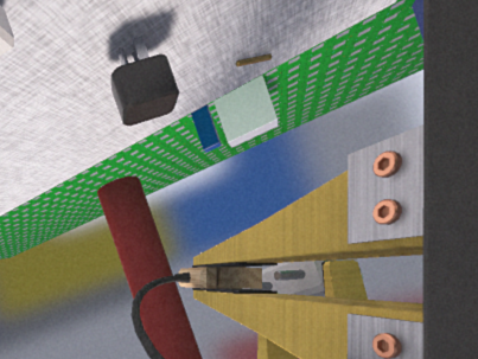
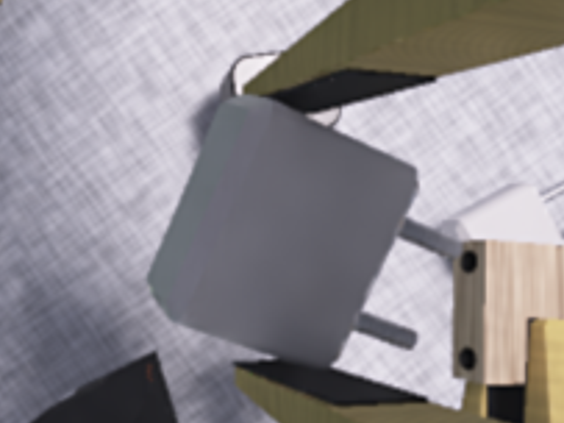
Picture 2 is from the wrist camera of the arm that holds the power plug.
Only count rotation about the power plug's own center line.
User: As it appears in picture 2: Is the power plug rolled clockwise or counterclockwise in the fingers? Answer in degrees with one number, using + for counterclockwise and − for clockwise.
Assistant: -14
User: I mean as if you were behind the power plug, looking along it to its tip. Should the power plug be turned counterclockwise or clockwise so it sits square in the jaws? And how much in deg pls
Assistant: counterclockwise, 14°
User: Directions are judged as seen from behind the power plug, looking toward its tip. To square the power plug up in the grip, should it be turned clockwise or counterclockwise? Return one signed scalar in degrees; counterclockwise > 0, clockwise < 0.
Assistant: 14
